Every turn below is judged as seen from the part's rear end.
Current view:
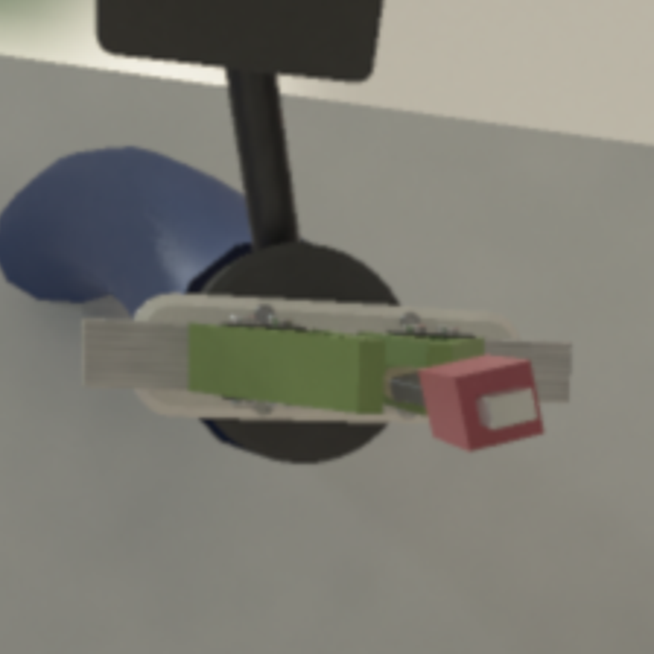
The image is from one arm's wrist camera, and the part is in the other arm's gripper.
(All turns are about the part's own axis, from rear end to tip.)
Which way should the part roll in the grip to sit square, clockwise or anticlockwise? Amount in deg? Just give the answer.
15 deg anticlockwise
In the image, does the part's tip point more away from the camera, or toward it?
toward
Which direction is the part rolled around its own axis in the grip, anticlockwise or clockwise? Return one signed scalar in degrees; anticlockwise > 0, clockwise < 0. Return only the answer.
-15
